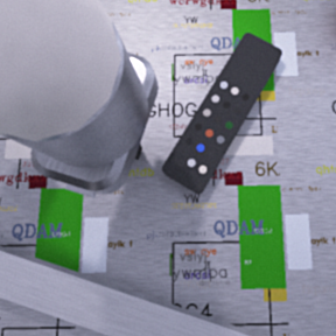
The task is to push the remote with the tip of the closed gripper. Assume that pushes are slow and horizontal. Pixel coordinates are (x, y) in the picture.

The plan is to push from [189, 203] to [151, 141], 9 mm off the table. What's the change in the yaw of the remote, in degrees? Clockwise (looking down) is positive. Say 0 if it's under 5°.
28
